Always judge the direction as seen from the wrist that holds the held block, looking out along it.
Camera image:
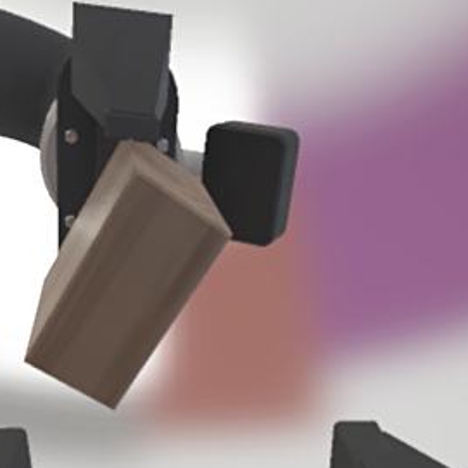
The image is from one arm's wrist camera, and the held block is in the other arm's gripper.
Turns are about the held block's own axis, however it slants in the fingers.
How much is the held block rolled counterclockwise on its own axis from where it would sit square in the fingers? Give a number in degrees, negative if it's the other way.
28

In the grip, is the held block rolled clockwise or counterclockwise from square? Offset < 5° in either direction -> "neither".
Counterclockwise
